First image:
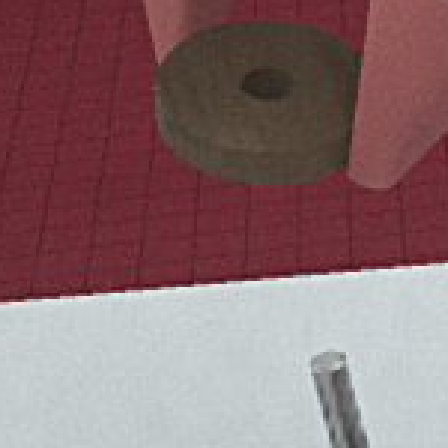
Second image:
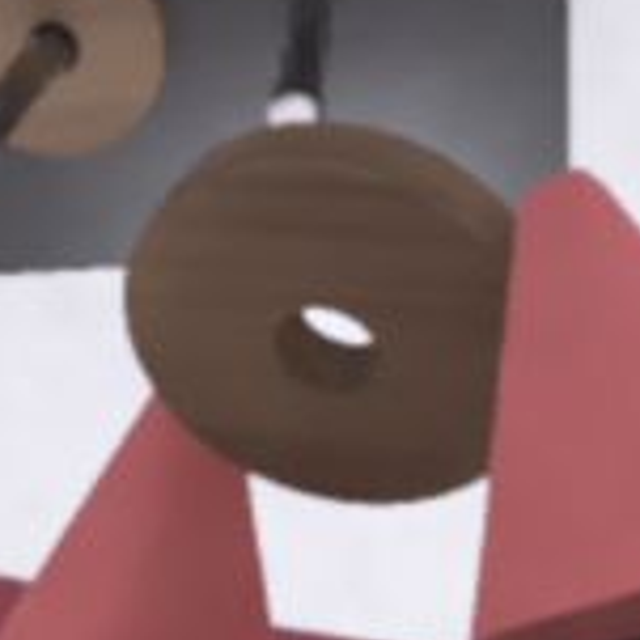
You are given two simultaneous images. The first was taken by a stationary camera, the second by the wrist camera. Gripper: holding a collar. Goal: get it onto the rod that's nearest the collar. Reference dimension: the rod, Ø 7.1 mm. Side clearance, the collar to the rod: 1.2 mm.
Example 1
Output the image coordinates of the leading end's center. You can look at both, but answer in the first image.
[268, 117]

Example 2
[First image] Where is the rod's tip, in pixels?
[326, 359]

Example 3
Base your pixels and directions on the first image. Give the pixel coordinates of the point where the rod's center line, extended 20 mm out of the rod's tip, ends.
[301, 264]

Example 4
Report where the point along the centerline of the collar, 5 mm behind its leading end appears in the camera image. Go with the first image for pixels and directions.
[268, 94]

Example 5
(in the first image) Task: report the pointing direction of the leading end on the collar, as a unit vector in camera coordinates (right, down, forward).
[-0.13, 0.70, 0.70]

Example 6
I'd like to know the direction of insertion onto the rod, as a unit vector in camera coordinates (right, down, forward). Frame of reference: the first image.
[0.13, 0.82, 0.56]

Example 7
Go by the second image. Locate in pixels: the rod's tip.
[293, 123]

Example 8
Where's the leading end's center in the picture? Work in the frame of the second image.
[347, 302]

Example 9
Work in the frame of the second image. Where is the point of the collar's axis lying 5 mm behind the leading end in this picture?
[332, 336]

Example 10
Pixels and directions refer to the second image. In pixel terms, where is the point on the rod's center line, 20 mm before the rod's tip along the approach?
[284, 183]

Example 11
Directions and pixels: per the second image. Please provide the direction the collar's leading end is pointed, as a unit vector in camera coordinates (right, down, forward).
[0.25, -0.58, 0.77]

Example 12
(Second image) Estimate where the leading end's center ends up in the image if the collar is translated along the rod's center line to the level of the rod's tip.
[351, 132]

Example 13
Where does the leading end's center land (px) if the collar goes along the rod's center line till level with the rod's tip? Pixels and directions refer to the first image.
[327, 338]

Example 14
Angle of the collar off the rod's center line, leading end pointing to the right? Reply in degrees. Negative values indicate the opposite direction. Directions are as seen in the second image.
13

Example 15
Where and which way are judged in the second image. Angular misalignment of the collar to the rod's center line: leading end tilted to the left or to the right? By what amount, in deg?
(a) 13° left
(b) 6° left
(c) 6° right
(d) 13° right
d

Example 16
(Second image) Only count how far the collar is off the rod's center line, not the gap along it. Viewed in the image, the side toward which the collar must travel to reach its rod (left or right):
Left

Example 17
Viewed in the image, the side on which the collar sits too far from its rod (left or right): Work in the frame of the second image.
Right

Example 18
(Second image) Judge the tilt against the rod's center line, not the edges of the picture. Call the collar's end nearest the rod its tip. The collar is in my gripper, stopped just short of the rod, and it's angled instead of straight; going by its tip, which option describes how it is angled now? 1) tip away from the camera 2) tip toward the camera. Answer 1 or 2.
2

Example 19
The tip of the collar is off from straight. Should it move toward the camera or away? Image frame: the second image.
away
